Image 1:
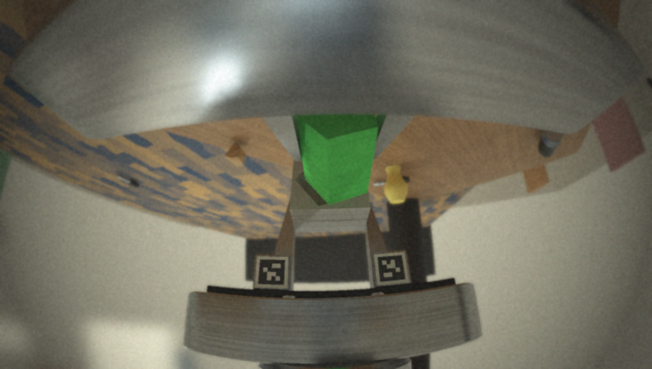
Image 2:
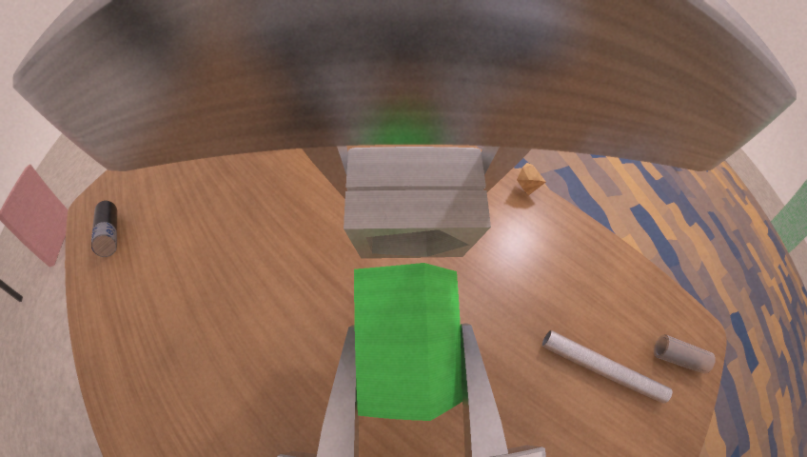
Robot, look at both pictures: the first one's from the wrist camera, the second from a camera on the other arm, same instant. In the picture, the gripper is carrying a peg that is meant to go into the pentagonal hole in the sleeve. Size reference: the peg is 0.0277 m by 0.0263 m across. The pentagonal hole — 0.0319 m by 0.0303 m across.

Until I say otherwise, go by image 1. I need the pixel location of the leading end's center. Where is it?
(338, 177)
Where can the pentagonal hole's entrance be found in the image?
(329, 178)
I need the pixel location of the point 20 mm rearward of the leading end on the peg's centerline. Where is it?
(338, 144)
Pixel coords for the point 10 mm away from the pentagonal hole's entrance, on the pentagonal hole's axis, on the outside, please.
(329, 164)
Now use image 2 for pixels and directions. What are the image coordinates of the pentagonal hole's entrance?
(414, 245)
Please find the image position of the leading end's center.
(402, 273)
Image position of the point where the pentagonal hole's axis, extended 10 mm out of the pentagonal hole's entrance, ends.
(415, 279)
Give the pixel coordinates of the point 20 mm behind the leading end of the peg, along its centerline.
(405, 349)
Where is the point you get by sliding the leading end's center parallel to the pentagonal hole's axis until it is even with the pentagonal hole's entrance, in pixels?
(402, 239)
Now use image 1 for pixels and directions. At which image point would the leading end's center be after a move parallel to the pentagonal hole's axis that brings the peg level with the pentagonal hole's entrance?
(337, 190)
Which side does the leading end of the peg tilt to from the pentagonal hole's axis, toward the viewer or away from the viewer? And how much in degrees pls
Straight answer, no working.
away, 0.7°
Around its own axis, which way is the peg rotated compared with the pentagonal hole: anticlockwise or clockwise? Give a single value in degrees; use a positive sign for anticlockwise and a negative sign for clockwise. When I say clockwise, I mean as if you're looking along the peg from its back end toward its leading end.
0.0
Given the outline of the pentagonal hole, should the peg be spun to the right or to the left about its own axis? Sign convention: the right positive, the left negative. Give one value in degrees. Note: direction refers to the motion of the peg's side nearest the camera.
0.0
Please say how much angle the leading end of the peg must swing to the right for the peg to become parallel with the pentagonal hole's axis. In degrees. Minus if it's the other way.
-1.2
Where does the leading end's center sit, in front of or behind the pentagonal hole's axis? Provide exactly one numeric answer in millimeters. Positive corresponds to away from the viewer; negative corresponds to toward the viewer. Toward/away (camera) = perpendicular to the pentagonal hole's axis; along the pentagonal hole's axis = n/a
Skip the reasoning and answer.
-7.3
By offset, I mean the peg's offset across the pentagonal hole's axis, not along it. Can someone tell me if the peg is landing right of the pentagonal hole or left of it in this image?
It's landing right of it.
